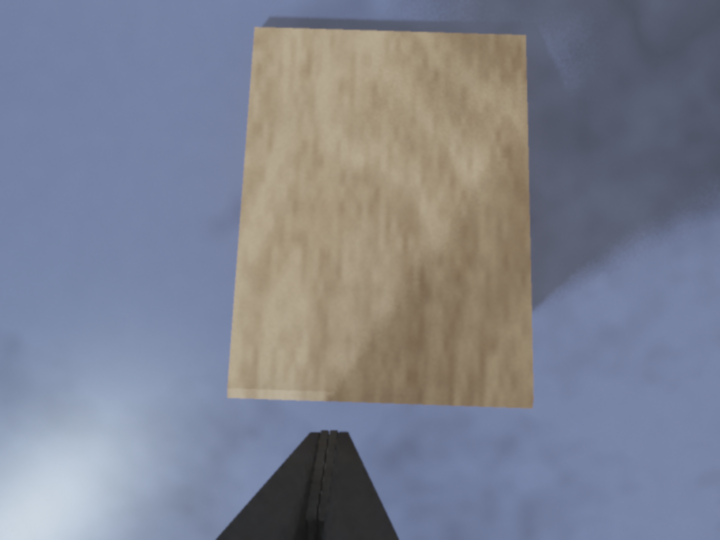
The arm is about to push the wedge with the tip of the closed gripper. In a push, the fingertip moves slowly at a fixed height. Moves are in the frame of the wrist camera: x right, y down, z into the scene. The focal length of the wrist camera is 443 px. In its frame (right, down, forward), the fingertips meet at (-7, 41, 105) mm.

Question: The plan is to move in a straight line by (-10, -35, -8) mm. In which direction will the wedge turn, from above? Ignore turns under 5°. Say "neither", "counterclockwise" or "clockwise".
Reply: clockwise

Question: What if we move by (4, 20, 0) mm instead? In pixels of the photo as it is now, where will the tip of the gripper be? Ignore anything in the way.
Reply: (345, 526)
